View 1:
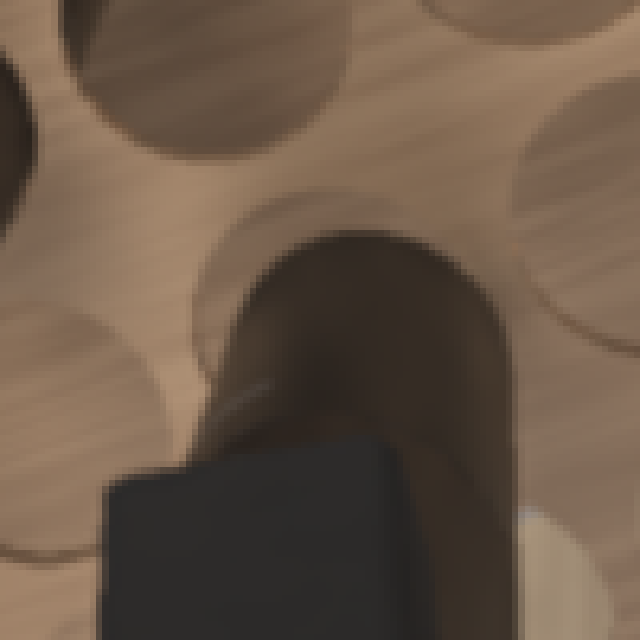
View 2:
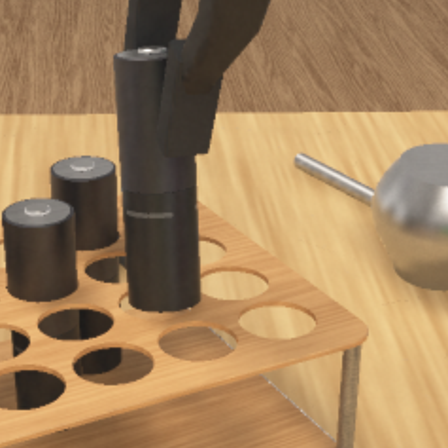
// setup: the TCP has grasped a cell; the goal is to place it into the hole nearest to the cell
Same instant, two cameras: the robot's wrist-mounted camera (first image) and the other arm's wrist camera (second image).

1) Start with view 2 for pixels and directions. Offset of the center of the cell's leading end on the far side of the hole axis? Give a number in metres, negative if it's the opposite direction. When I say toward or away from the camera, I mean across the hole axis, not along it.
-0.002
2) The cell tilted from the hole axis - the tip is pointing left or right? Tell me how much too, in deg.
right, 2°
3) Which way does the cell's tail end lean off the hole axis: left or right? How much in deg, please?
left, 2°
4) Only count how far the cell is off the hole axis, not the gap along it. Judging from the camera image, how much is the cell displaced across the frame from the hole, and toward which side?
3 mm toward the right
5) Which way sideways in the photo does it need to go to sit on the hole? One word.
left
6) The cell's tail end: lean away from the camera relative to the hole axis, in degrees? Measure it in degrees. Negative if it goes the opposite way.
8
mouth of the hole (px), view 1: [337, 328]
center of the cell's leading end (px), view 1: [369, 371]
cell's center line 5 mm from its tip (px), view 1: [365, 397]
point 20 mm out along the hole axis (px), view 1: [323, 482]
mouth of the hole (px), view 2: [155, 301]
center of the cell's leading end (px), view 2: [164, 300]
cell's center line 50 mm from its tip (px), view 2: [156, 127]
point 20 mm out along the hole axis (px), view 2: [155, 238]
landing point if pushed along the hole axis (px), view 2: [165, 305]
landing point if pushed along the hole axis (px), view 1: [370, 360]
